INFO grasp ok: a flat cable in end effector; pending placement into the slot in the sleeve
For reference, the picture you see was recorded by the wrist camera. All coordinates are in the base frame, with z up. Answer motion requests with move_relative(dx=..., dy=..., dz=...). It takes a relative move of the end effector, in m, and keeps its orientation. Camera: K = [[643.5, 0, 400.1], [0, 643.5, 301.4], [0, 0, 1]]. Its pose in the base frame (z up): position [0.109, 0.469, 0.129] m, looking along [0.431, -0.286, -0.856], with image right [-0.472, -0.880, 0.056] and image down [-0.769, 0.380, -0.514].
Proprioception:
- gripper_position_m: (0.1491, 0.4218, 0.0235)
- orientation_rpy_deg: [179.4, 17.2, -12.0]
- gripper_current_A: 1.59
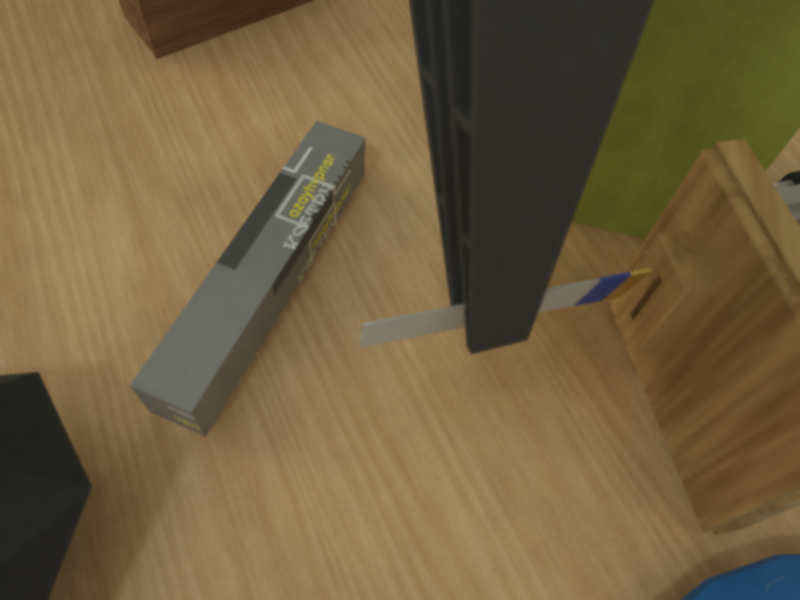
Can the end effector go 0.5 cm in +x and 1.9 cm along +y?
move_relative(dx=0.0050, dy=0.0190, dz=0.0000)

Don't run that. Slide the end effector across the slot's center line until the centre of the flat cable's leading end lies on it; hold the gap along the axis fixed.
move_relative(dx=-0.0018, dy=0.0006, dz=-0.0032)
